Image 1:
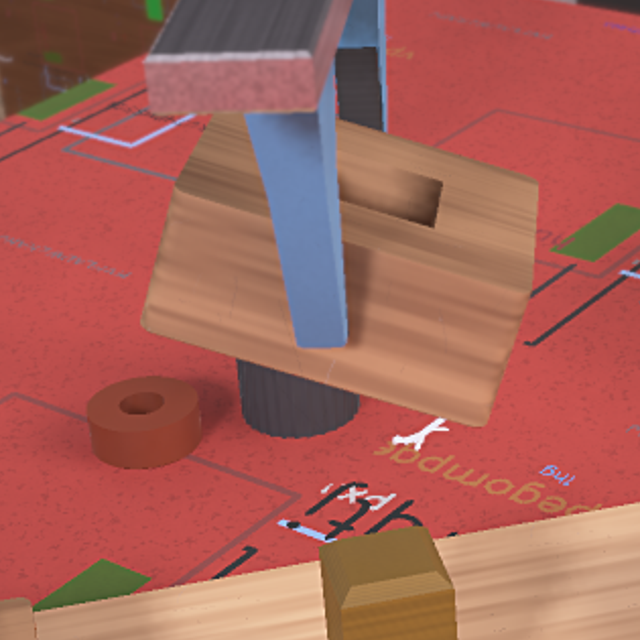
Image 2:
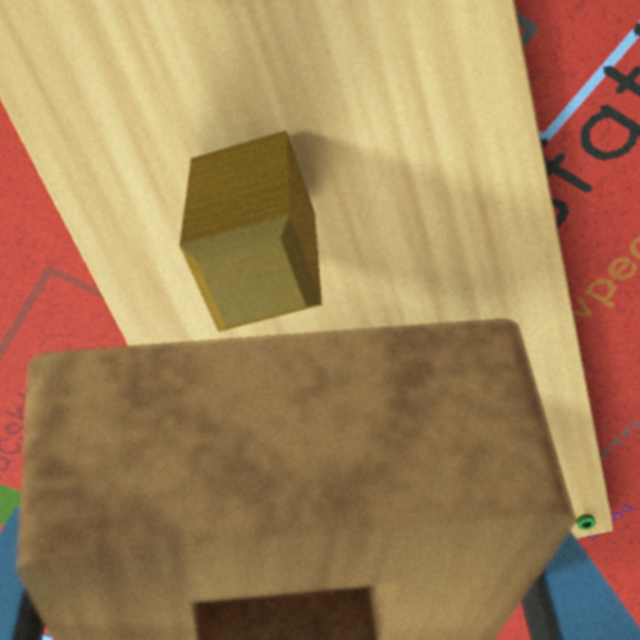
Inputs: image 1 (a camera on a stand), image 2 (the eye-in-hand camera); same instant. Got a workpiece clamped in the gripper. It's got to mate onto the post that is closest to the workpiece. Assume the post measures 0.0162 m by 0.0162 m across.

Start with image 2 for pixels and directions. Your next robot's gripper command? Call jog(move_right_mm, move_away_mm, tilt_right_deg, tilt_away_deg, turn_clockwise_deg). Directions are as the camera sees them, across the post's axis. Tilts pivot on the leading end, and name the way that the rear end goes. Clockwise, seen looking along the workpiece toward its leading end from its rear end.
jog(-2.7, 4.8, -6, -19, -18)
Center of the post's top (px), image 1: [384, 555]
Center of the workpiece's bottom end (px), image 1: [331, 313]
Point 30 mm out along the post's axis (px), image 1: [369, 369]
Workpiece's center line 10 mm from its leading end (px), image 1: [351, 246]
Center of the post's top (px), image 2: [252, 284]
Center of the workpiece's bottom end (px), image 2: [272, 446]
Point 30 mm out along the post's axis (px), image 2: [248, 433]
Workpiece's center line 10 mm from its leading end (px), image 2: [282, 535]
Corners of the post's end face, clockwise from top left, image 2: [196, 261], [280, 238], [305, 306], [225, 327]
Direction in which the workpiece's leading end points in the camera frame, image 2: [-0.10, -0.80, 0.59]
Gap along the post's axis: 37 mm
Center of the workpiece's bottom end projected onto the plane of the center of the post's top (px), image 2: [271, 256]
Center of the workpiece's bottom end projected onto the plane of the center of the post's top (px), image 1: [352, 544]
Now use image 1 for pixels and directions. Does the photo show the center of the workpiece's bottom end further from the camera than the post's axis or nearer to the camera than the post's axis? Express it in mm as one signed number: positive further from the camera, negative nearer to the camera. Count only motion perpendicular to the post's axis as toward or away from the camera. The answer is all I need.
3
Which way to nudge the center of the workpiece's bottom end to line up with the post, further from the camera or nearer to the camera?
Nearer
